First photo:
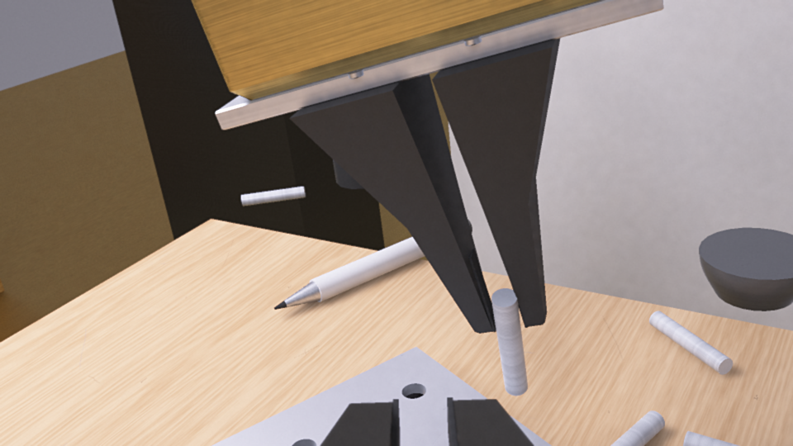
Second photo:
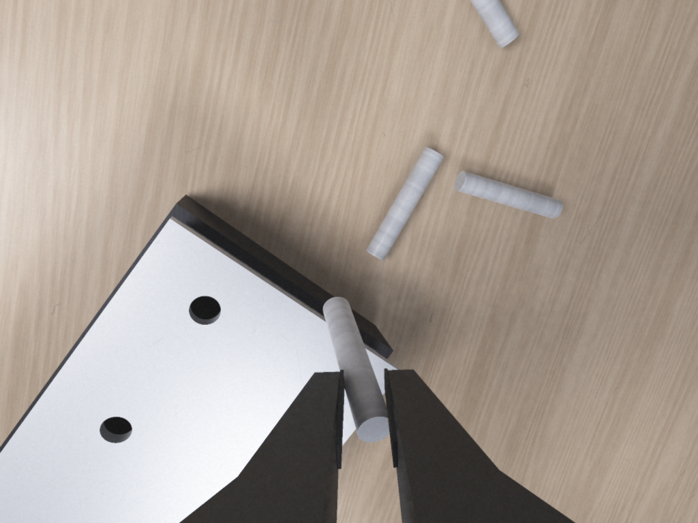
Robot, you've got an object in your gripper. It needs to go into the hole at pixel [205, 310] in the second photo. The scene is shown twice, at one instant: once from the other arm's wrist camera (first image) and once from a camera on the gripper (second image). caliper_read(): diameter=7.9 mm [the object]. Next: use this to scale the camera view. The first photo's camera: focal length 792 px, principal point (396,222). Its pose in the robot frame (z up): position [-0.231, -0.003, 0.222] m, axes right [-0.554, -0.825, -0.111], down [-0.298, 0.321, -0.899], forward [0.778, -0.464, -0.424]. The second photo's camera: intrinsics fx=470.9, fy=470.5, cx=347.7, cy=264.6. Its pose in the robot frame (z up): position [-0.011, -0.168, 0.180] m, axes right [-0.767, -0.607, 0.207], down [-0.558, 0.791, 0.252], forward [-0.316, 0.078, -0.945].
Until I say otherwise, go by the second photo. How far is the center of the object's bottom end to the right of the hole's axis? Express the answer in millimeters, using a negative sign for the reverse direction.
+37.4
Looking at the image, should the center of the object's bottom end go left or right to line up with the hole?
Left
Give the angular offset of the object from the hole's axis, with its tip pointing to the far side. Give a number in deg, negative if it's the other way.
-15.9
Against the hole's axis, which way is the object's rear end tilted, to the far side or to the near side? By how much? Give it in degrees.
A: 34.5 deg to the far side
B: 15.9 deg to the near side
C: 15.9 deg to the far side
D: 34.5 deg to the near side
C
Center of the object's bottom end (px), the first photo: (516,386)
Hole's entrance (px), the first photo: (413,391)
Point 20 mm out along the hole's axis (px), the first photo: (408,344)
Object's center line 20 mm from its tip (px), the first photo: (511,349)
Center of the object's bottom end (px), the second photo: (336,308)
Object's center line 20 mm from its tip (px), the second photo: (350,353)
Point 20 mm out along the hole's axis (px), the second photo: (198,337)
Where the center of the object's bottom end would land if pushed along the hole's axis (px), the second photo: (332,300)
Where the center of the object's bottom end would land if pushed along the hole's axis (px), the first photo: (517,401)
